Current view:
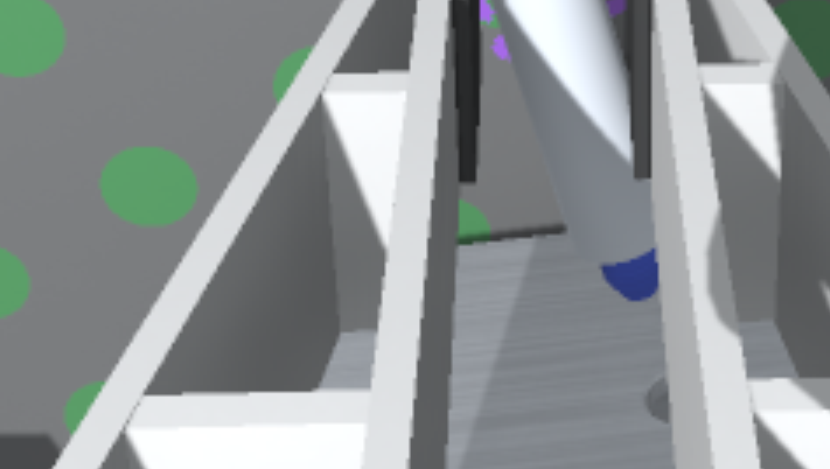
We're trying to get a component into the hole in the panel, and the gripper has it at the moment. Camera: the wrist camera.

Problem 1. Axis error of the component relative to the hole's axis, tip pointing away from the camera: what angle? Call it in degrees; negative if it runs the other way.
-2
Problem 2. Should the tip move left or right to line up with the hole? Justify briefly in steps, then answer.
Tip at (640, 289), hole at (680, 395)
Gap along the axis ≈ 9.1 mm
Pushed straight in, it lands at (653, 378)
Its miss has a component of 24.9 px left
Scale that way ≈ 12.25 px/mm
Offset = 24.9 / 12.25 = 2.0 mm
So: Right
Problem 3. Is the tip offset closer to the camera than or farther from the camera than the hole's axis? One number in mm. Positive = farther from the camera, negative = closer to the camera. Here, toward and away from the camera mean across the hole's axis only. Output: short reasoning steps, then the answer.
Tip at (640, 289), hole at (680, 395)
Gap along the axis ≈ 9.1 mm
Pushed straight in, it lands at (653, 378)
Its miss has a component of 20.6 px farther from the camera
Scale that way ≈ 8.78 px/mm
Offset = 20.6 / 8.78 = 2.3 mm
So: 2.3
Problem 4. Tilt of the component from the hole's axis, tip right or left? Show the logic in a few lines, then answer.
Tip at (640, 289)
20 mm back along its center line: (574, 81)
If it were straight, that would be at (611, 79)
The difference has a component of 37.0 px left
At about 13.06 px/mm, that's 37.0 / 13.06 = 2.8 mm
Its back end leans asin(2.8 / 20) = 8° that way, so its tip points right
So: Right
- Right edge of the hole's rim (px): (715, 390)
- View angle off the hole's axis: 47 deg
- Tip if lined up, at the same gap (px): (668, 305)
